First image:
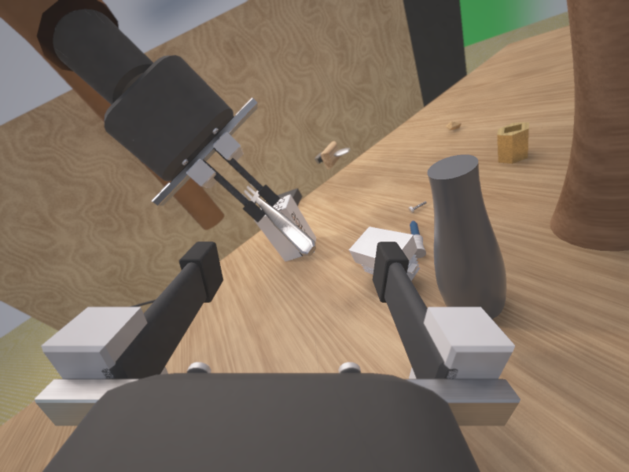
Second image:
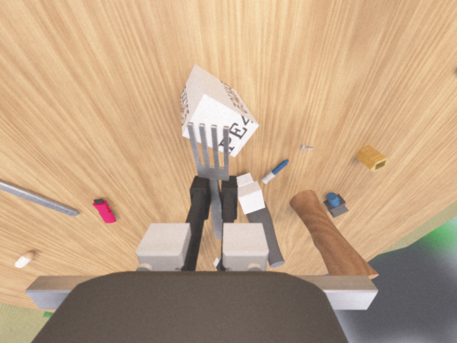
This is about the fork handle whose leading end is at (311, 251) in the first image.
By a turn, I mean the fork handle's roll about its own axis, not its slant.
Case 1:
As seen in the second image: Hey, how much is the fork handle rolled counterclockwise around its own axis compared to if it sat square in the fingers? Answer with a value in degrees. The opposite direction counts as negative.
-10
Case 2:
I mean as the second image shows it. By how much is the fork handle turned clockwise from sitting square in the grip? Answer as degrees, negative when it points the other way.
10
